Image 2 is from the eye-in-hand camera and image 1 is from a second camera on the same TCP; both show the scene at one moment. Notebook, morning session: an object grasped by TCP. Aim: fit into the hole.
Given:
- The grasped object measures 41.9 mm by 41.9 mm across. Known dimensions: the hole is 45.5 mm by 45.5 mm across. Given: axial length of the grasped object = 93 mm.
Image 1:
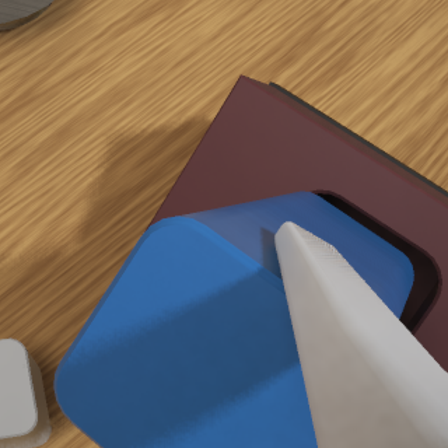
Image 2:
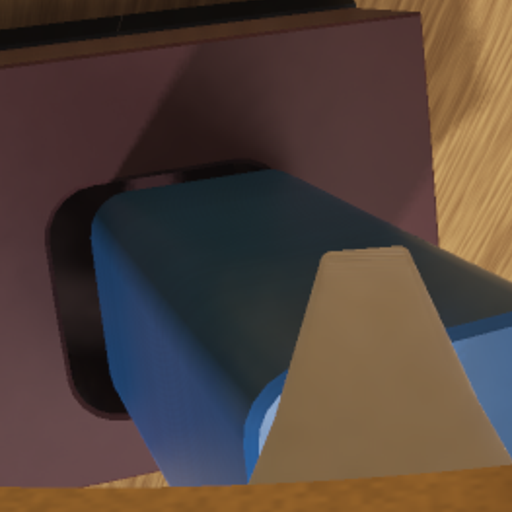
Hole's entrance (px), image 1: (334, 296)
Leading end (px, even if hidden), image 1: (316, 287)
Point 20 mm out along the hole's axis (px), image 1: (320, 311)
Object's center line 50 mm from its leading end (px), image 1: (269, 327)
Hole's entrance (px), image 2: (180, 292)
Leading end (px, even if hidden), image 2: (208, 286)
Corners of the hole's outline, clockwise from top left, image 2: (43, 194), (281, 156), (304, 376), (80, 424)
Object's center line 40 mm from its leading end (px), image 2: (279, 357)
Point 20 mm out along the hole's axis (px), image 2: (209, 325)
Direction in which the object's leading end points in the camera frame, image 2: [-0.37, -0.05, 0.93]
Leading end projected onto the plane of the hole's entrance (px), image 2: (206, 285)
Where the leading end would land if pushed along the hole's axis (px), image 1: (317, 286)

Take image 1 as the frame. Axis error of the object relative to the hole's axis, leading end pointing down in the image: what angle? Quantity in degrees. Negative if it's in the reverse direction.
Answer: 0.0
